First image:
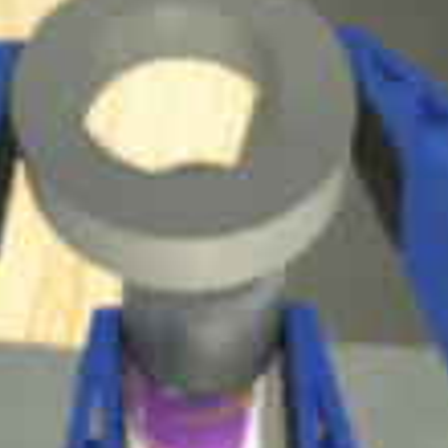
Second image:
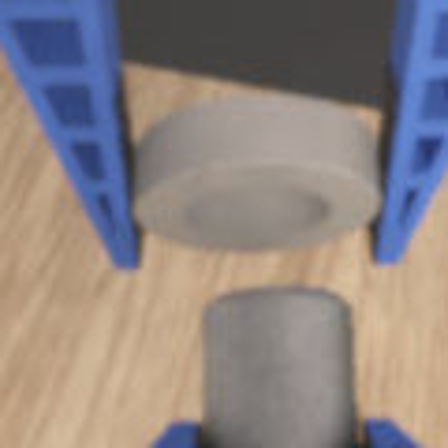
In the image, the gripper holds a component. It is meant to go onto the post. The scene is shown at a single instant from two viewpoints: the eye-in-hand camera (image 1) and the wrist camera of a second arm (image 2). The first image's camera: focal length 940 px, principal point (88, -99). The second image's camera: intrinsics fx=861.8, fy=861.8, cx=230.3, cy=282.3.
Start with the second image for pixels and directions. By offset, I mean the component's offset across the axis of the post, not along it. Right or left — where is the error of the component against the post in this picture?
Left
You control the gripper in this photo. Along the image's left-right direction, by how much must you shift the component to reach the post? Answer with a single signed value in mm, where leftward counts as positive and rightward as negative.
-3 mm
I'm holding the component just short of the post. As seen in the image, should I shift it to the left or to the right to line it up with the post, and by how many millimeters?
To the right, 3 mm
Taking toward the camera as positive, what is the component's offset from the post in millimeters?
-5 mm
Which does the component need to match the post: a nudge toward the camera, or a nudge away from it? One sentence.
It needs a nudge toward the camera.
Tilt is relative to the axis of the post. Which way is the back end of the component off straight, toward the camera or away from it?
Away from the camera, by 3°.
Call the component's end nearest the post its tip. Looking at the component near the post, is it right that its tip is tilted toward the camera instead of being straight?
Yes
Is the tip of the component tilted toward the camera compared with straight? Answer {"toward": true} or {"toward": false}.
{"toward": true}
